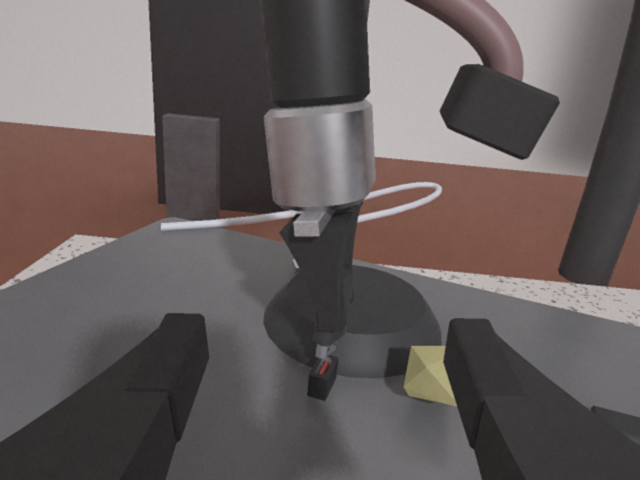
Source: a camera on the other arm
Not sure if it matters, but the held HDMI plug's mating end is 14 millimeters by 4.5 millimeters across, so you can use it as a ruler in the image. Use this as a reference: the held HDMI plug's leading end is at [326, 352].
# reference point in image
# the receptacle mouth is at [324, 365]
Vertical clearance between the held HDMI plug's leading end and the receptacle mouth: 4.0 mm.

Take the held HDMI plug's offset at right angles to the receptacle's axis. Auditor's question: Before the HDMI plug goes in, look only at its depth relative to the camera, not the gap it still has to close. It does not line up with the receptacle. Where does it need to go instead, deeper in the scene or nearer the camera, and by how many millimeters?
Nearer the camera, 6 mm
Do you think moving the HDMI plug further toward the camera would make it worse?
No
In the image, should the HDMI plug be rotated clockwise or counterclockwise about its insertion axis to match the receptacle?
counterclockwise
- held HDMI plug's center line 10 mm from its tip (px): [329, 335]
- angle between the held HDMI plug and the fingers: 12.3°
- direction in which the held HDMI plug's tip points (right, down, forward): [-0.13, 0.93, 0.35]
